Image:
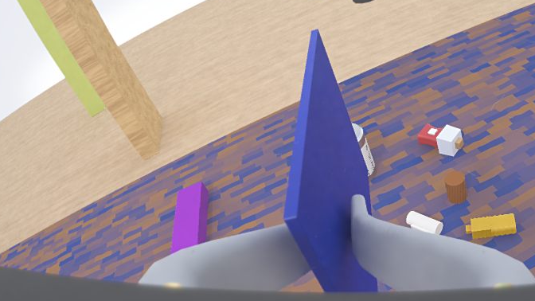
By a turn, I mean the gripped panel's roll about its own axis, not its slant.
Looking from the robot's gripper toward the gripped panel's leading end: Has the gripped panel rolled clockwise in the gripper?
no
